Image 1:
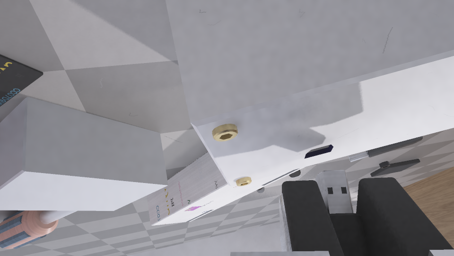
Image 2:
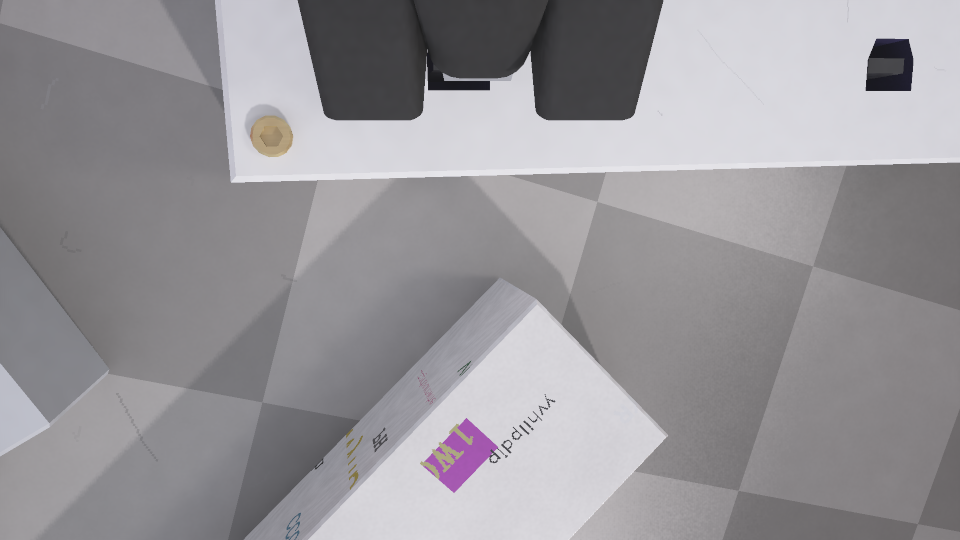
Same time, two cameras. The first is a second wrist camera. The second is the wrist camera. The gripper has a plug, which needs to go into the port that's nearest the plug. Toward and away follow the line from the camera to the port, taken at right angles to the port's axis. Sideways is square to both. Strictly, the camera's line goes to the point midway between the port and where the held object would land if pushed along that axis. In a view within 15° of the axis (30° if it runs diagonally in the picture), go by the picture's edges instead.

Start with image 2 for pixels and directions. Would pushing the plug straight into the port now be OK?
No. Swing the plug's tail end 12° right and 3° toward the bottom of the picture, pivoting on its leading end. Move the plug 1 mm left. Then push it straight in.
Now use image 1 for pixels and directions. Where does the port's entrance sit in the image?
[319, 151]
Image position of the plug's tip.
[331, 174]
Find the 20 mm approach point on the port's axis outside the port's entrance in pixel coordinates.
[345, 219]
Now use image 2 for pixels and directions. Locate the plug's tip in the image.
[477, 49]
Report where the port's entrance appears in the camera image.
[458, 60]
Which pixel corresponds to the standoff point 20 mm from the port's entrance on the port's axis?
[497, 26]
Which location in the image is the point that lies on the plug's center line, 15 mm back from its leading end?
[479, 11]
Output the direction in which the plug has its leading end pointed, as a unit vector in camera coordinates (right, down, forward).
[0.00, -0.11, 0.99]
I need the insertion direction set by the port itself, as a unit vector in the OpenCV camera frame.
[-0.22, -0.16, 0.96]
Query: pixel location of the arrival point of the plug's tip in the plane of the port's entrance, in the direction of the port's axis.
[465, 60]
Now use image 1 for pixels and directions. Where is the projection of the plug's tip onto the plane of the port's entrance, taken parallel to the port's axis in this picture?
[322, 150]
